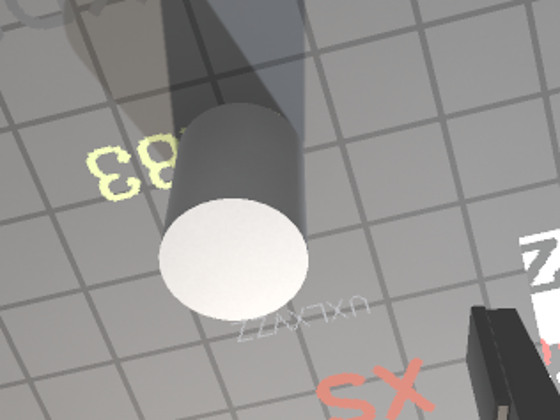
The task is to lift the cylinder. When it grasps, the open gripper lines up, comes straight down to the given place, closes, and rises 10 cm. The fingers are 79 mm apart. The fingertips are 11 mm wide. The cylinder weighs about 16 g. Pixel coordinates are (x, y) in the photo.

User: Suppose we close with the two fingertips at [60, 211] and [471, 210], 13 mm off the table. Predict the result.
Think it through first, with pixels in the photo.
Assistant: Way in: clear.
The fingers overlap it by 21 mm from their tips.
Width at the pads: 25 mm
Once gripped, the pads press on it head-on.
Weight: about 16 g
Center of mass: [237, 205], 4 mm horizontally from the middle of where it's gripped
The pads can hold that.
Answer: It's held firmly, and lifts cleanly.
